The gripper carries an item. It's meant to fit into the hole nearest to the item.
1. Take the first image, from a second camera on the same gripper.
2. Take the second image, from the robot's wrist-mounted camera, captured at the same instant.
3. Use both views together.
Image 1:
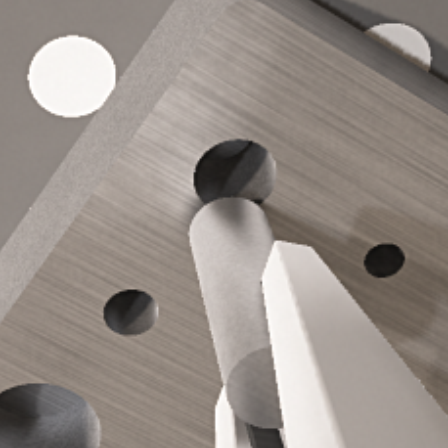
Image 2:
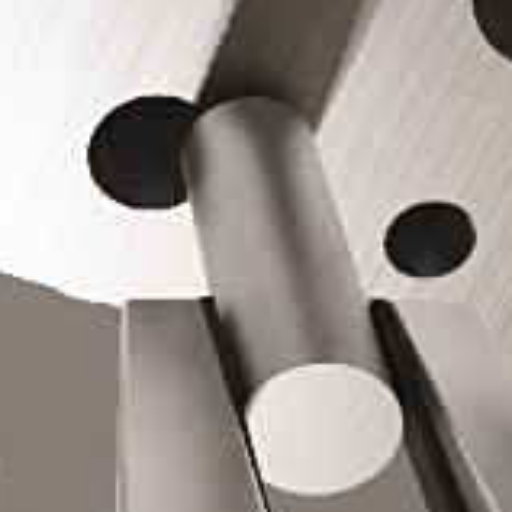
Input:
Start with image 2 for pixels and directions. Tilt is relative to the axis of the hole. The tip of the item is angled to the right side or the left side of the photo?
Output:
It is angled to the right side.
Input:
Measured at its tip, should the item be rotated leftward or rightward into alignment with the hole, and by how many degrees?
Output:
Leftward, 2°
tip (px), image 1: (229, 232)
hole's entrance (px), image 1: (235, 176)
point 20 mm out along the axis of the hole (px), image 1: (257, 240)
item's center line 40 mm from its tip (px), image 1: (272, 378)
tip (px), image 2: (248, 155)
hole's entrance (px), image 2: (154, 153)
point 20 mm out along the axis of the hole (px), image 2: (180, 264)
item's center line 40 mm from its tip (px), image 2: (315, 413)
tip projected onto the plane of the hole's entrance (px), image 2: (244, 142)
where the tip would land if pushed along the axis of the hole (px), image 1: (227, 225)
